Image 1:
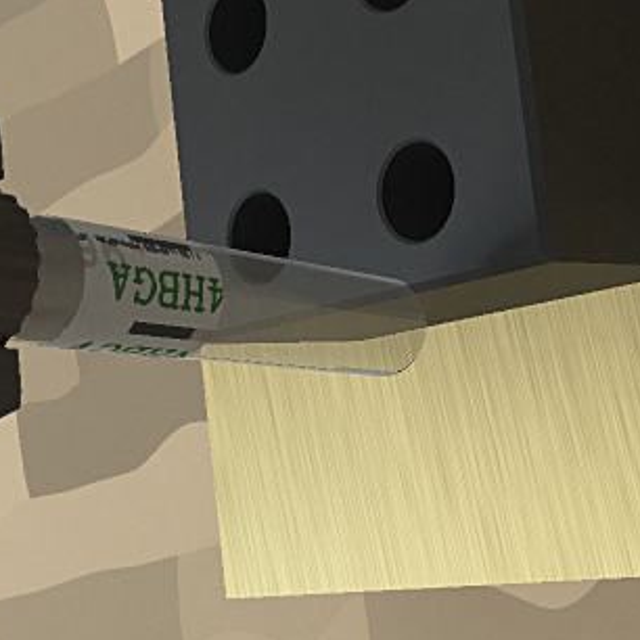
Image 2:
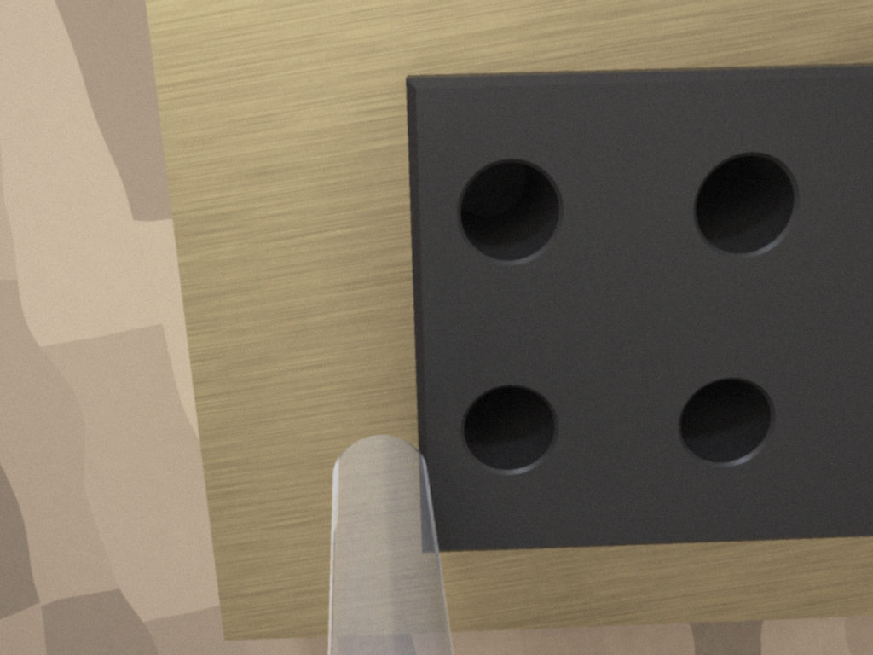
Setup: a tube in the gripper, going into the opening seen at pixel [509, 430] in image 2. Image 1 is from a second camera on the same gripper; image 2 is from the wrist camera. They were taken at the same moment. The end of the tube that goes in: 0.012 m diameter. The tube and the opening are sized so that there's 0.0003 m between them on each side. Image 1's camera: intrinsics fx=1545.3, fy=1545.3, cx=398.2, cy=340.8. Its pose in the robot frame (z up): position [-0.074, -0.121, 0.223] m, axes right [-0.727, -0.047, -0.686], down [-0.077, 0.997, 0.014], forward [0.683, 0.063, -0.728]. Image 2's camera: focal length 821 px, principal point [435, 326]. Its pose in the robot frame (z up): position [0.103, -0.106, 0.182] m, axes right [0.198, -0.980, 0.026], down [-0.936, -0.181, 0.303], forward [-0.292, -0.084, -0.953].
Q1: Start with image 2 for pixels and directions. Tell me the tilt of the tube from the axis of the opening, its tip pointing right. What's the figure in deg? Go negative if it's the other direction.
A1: -3
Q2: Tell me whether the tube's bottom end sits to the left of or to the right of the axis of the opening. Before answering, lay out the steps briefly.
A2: Tip at [380, 470], opening at [509, 430]
Gap along the axis ≈ 8.6 mm
Pushed straight in, it lands at [382, 441]
Its miss has a component of 127.7 px left
Scale that way ≈ 7.25 px/mm
Offset = 127.7 / 7.25 = 17.6 mm
So: left
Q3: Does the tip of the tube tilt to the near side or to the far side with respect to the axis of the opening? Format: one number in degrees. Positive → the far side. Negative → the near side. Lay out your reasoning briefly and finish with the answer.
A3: If it were straight, the tube would be seen about 28° from end-on
It's seen about 36° from end-on
Its tail end leans 36 - 28 = 8° to the far side, so its tip points to the near side
So: -8
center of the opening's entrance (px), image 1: [414, 191]
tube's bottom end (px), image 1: [389, 328]
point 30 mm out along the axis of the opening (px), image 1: [233, 175]
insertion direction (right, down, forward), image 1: [0.69, -0.01, 0.73]
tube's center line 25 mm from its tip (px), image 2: [388, 619]
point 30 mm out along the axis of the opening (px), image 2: [542, 554]
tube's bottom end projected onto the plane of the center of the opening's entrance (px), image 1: [436, 327]
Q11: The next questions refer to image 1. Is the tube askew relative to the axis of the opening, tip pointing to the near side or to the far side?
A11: far side
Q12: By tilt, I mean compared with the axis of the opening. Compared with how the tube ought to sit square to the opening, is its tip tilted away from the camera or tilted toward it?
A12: Away from the camera
